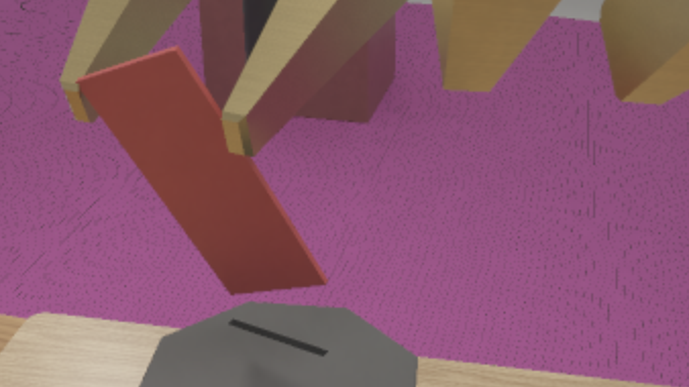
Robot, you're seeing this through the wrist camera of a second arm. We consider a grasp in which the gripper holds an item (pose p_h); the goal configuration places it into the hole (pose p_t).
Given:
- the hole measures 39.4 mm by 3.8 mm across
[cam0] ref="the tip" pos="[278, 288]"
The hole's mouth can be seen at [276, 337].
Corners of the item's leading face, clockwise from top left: [233, 290], [328, 280], [326, 285], [230, 295]
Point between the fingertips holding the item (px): [151, 121]
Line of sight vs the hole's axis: 55°
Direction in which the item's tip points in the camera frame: [0.50, 0.64, 0.58]
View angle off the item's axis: 53°
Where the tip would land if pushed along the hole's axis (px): [279, 338]
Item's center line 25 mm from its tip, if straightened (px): [275, 222]
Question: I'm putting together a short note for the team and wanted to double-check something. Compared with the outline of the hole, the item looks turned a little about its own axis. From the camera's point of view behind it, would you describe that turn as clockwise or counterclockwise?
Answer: Counterclockwise
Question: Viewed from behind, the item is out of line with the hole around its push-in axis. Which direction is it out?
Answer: Counterclockwise
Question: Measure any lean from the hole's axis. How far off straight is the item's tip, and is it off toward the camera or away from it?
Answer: 9°, away from the camera
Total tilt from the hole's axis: 27°
